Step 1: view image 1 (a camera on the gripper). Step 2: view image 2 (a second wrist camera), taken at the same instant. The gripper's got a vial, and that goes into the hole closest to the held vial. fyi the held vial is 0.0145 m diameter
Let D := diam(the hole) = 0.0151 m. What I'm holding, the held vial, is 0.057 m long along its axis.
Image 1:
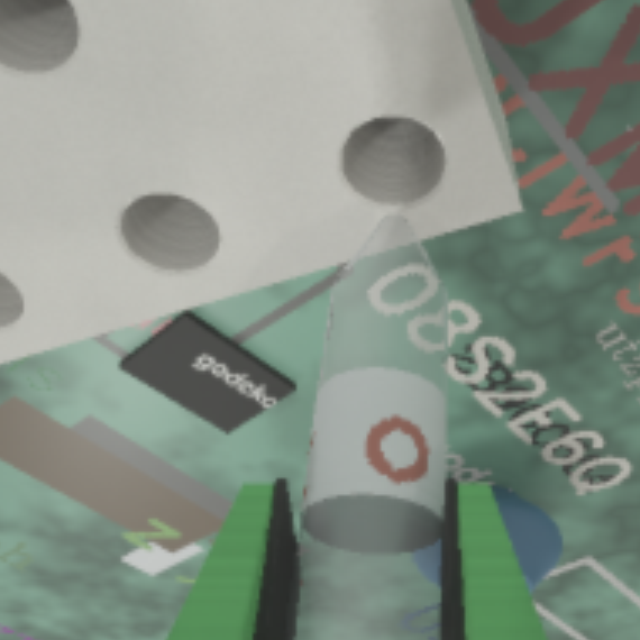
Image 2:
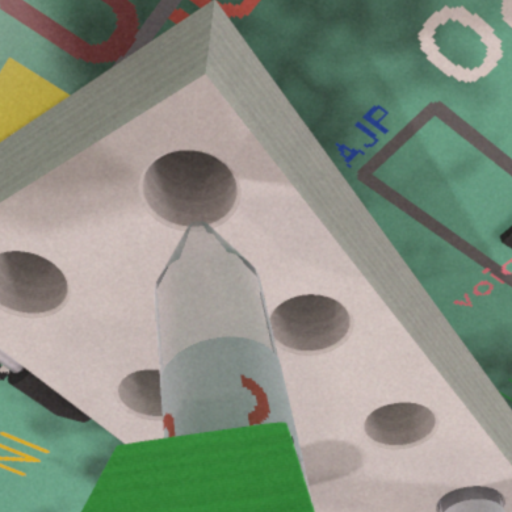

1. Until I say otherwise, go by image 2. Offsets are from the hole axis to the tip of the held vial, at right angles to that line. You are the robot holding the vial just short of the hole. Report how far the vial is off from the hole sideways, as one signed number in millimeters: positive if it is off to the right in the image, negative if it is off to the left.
+2.0 mm
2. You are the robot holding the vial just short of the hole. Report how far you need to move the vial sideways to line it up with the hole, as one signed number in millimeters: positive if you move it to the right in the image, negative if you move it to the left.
-2.0 mm
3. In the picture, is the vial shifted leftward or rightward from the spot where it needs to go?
It's shifted rightward.
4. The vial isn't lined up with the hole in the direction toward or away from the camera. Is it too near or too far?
Too near
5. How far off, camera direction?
1.1 mm too close to the camera.
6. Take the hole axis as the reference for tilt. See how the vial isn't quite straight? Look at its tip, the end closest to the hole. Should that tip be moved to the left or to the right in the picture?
Right
